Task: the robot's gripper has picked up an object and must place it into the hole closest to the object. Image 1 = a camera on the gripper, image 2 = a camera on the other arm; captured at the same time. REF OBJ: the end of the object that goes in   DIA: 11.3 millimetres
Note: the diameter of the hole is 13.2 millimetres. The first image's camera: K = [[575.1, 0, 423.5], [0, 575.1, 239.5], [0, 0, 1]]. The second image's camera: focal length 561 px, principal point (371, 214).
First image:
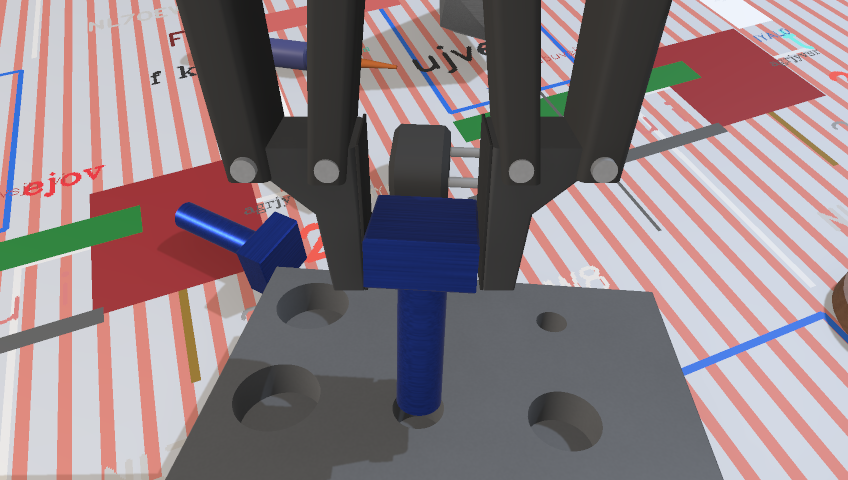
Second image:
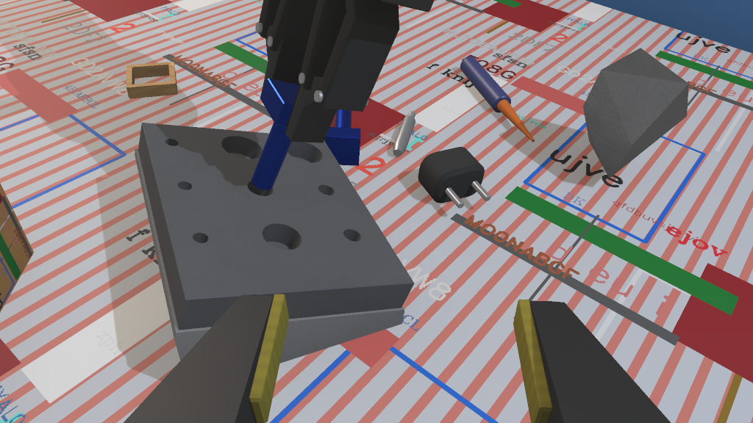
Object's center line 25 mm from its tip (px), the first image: (421, 317)
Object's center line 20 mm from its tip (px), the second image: (275, 150)
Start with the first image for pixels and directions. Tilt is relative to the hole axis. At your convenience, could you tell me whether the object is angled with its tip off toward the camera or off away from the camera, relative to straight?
Toward
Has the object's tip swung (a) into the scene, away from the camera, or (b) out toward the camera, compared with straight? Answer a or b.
b
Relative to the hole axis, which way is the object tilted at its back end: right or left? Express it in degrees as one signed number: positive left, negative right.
-1
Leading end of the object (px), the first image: (418, 399)
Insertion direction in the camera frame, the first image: [-0.01, 0.83, 0.55]
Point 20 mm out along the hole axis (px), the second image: (269, 154)
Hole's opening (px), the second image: (260, 187)
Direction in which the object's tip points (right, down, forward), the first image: [-0.03, 0.89, 0.46]
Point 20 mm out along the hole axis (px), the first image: (418, 350)
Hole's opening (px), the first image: (418, 407)
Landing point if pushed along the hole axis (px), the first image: (418, 407)
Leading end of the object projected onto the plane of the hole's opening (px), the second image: (260, 188)
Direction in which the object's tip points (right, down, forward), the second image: [-0.42, 0.77, 0.49]
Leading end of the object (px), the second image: (262, 183)
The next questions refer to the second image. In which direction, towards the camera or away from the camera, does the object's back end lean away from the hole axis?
Away
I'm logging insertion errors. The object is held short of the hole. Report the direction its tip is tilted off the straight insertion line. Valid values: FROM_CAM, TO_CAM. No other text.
TO_CAM
